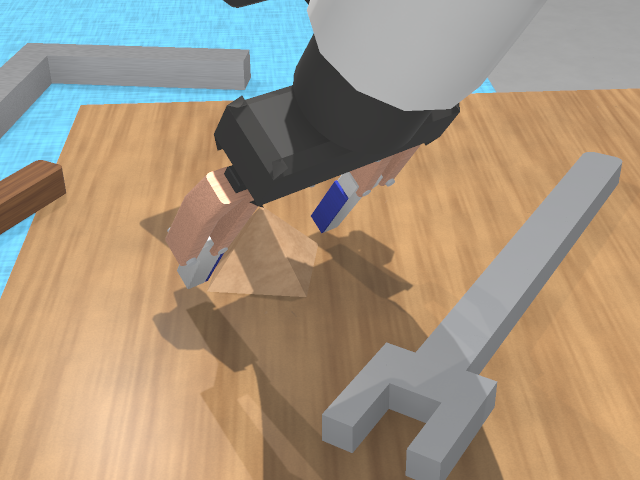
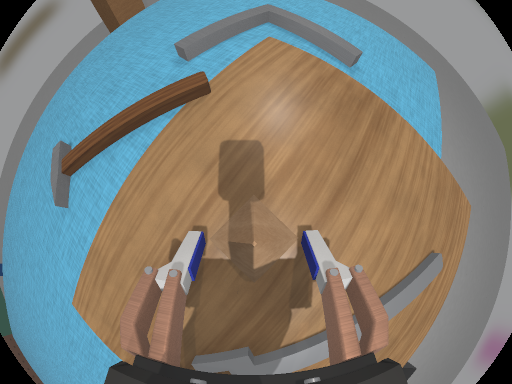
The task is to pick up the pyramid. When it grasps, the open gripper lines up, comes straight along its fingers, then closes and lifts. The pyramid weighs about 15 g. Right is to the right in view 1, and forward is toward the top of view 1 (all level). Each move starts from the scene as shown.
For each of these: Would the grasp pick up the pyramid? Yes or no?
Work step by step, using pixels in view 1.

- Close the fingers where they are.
Open fingertips: [202, 271] and [315, 224]
Their height above the table: 1.1 cm
Way in: clear.
The fingers overlap it by 1.8 cm from their tips.
They meet a corner or a slope.
That's too steep for friction to hold.
Answer: No

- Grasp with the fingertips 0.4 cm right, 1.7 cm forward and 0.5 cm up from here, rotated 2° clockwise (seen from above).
Open fingertips: [213, 241] and [325, 200]
Their height above the table: 1.5 cm
Way in: clear.
The fingers overlap it by 2.2 cm from their tips.
They meet a corner or a slope.
That's too steep for friction to hold.
Answer: No
